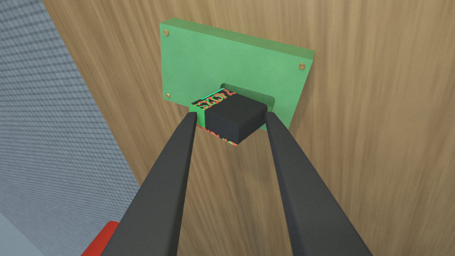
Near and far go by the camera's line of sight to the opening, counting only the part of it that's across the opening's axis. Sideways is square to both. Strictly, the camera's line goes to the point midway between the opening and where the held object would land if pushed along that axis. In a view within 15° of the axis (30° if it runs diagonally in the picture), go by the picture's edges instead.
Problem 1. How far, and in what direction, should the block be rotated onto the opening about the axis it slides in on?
7 degrees clockwise

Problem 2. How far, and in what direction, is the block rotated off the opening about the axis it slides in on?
7 degrees counterclockwise

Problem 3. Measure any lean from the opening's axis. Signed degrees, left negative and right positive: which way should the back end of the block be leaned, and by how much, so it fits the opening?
+20°
